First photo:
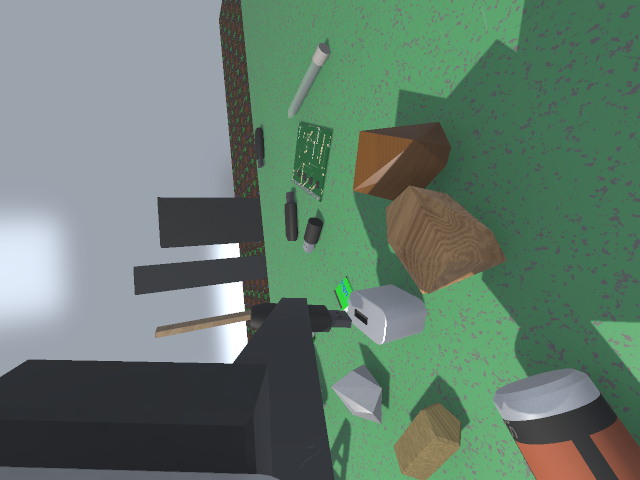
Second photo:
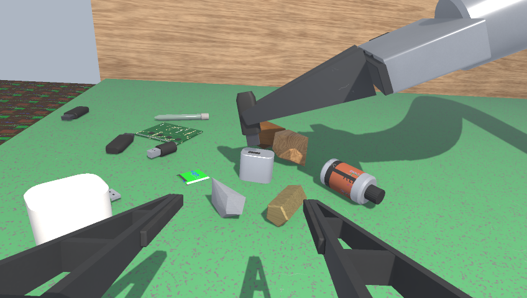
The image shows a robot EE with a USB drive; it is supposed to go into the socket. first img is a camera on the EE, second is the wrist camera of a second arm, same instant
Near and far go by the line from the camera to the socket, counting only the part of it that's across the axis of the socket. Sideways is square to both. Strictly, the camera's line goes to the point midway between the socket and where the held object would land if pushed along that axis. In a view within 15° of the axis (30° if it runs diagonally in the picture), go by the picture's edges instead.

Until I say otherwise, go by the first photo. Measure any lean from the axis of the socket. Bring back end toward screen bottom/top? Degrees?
Toward screen bottom, 13.1°
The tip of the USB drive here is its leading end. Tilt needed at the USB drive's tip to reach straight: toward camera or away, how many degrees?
Away, 9.5°
